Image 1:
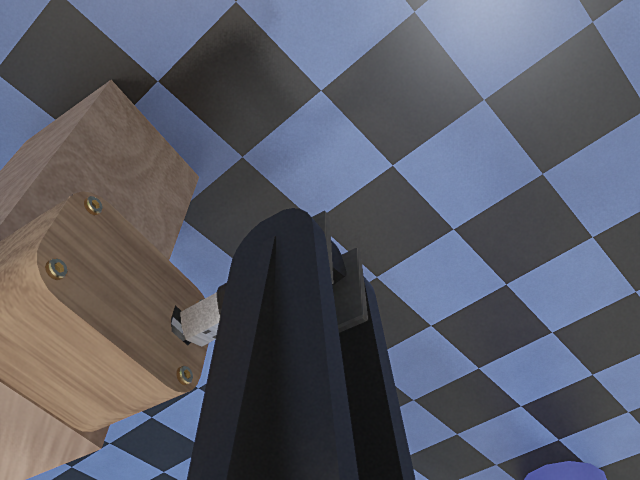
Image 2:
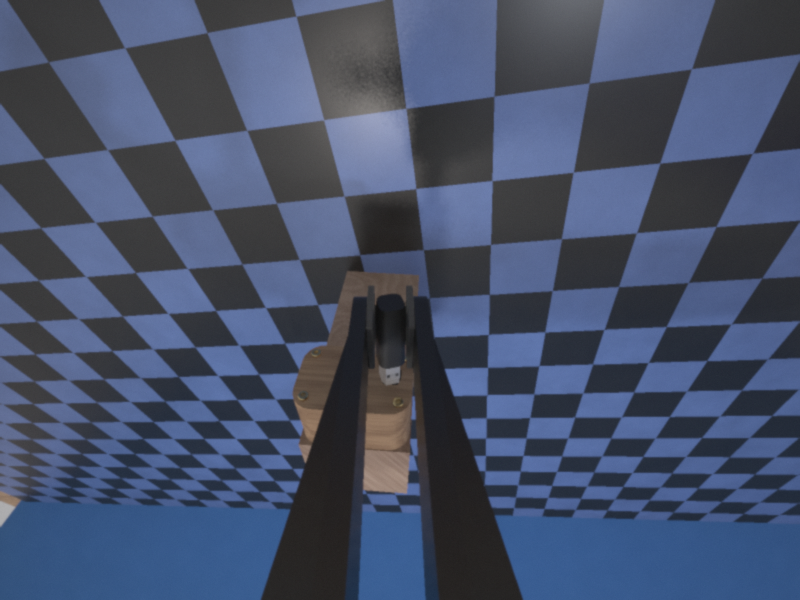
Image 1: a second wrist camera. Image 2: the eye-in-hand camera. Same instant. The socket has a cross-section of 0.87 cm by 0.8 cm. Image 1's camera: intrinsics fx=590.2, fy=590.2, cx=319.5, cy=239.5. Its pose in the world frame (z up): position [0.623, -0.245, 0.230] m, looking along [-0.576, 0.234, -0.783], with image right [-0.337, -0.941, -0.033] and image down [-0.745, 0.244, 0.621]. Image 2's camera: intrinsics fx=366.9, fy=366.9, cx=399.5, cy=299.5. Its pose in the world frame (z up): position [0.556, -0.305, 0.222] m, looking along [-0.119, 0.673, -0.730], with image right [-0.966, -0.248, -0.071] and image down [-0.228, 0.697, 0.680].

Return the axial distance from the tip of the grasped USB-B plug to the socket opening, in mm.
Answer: 3.8
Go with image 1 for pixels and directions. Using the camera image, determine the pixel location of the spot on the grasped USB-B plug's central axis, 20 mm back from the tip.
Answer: (257, 295)
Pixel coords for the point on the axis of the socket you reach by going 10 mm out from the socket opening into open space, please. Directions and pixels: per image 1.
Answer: (213, 312)
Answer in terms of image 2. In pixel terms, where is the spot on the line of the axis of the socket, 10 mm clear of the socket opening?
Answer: (391, 362)
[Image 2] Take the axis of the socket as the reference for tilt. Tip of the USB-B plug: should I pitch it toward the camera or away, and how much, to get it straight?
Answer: Away, 4°
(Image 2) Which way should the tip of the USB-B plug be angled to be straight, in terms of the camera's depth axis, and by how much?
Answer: Away from the camera, 4°
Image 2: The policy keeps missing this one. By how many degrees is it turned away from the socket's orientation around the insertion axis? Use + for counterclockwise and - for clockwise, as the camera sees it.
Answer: 20°
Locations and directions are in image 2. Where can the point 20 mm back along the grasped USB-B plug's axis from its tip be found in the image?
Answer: (390, 344)
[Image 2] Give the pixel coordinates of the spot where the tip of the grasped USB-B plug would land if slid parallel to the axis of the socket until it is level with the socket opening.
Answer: (390, 382)
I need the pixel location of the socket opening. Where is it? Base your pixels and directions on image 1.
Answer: (183, 326)
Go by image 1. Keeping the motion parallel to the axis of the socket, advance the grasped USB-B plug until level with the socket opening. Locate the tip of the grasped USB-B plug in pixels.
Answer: (180, 336)
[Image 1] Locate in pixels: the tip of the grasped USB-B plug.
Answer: (191, 330)
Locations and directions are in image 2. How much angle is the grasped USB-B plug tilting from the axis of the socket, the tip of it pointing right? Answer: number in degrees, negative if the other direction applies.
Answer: 0
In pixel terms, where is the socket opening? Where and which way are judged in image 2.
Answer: (391, 376)
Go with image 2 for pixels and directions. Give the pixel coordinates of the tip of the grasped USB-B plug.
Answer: (390, 377)
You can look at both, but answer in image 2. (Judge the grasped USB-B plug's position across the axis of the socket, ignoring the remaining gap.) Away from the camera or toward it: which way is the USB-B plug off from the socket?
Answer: toward
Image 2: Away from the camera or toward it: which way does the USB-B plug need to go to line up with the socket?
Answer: away
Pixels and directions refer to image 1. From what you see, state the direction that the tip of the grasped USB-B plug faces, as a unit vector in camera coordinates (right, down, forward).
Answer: [-0.84, 0.46, 0.30]
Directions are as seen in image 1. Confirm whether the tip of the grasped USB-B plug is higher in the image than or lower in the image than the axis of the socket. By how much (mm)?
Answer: 1.8 mm lower
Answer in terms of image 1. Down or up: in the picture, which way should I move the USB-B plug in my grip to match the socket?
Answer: up
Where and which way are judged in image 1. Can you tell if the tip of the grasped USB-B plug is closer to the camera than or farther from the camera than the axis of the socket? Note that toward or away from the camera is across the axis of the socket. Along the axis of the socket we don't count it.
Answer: closer
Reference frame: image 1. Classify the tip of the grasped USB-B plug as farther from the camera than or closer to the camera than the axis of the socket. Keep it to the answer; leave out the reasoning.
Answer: closer
